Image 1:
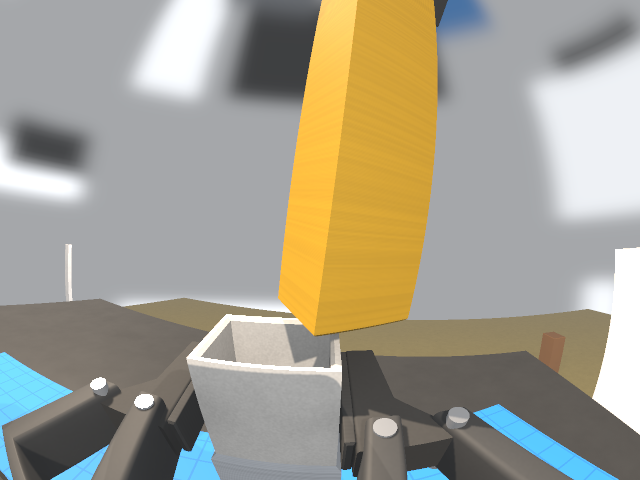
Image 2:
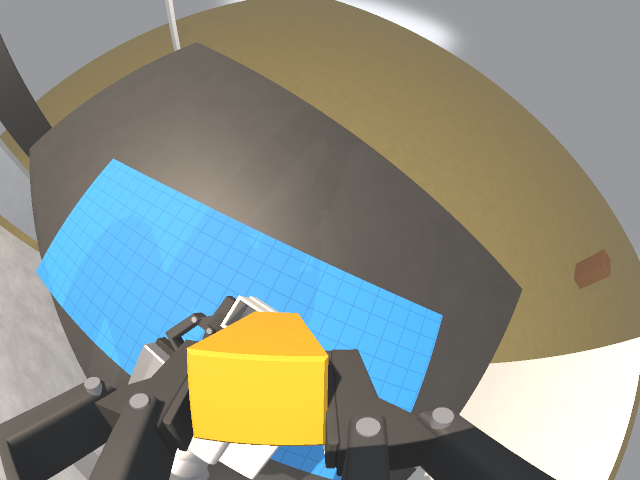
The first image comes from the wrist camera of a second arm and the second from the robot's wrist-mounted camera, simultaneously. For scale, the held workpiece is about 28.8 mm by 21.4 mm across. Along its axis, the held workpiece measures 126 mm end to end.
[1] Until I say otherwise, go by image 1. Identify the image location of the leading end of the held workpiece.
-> [342, 312]
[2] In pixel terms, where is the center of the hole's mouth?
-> [270, 338]
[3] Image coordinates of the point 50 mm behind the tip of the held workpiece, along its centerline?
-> [368, 124]
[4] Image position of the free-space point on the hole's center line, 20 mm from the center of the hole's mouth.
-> [266, 259]
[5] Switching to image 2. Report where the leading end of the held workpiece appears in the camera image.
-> [276, 327]
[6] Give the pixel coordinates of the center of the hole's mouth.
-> [248, 323]
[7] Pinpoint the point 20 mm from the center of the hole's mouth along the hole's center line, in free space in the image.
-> [241, 325]
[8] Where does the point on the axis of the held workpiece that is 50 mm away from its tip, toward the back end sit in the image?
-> [272, 340]
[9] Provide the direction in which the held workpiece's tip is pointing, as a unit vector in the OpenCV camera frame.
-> [-0.13, 0.21, 0.97]
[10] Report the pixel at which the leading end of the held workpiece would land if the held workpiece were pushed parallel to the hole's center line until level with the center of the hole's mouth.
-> [276, 327]
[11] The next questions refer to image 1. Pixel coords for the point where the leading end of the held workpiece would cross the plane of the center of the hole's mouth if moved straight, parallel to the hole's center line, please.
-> [341, 325]
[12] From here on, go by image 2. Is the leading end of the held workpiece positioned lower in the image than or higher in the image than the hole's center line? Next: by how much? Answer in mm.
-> lower, 2 mm
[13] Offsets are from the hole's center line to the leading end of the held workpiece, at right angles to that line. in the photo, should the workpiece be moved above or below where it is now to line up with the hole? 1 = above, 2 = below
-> 1
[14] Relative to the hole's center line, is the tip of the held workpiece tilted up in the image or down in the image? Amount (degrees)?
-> up, 4°
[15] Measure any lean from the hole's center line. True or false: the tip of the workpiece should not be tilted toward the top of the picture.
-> True
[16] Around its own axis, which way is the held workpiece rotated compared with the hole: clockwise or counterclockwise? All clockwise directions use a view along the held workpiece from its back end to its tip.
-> counterclockwise
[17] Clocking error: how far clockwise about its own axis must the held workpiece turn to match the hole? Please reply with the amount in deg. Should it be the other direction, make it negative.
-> 30
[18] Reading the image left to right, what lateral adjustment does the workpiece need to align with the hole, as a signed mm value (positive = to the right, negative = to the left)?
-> -20 mm
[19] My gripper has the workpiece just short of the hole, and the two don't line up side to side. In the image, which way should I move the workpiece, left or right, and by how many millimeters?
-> Left, 20 mm
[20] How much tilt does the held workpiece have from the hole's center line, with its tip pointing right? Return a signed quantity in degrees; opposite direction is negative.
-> -6
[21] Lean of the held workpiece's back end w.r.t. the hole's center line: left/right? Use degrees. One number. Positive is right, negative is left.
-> 6
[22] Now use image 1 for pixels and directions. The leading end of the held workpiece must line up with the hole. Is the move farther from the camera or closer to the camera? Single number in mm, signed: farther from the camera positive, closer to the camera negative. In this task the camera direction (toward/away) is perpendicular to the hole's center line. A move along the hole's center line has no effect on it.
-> -7
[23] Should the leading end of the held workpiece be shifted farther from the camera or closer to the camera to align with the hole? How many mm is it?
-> closer, 7 mm
